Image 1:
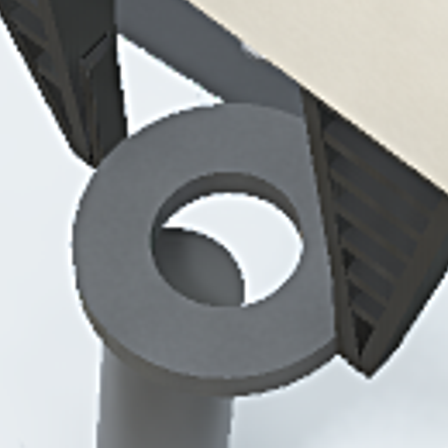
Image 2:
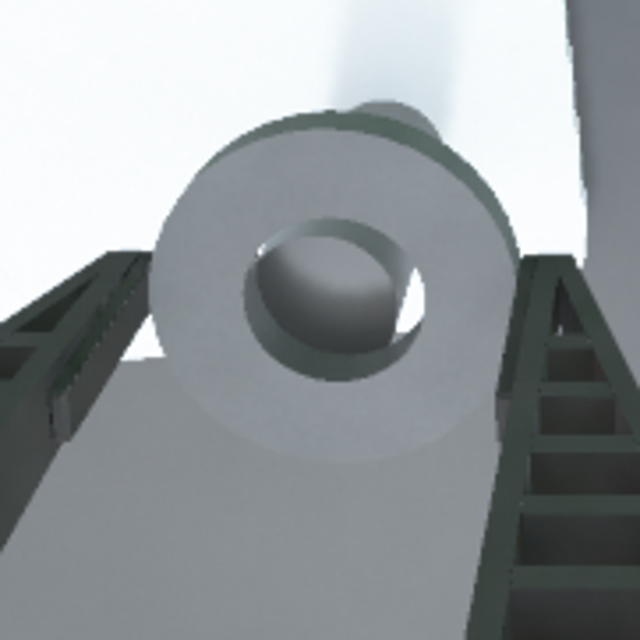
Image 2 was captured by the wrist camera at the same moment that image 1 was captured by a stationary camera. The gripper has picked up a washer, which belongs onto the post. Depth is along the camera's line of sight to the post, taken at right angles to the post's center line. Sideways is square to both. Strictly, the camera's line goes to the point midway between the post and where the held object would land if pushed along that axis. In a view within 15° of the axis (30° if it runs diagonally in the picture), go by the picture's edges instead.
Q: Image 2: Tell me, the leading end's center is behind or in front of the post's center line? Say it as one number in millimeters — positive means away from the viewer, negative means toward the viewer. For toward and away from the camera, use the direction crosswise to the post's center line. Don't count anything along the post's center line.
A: -5.3
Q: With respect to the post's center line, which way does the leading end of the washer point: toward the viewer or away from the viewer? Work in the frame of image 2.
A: Toward
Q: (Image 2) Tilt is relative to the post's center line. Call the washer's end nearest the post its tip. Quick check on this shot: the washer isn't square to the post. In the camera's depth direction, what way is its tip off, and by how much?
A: Toward the camera, 5.5°
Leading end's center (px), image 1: (228, 260)
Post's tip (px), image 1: (174, 288)
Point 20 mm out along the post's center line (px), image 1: (183, 183)
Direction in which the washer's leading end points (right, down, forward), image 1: [0.08, 0.39, 0.92]
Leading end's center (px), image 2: (344, 276)
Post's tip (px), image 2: (318, 311)
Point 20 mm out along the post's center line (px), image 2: (272, 417)
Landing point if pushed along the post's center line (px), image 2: (350, 262)
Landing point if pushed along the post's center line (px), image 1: (226, 276)
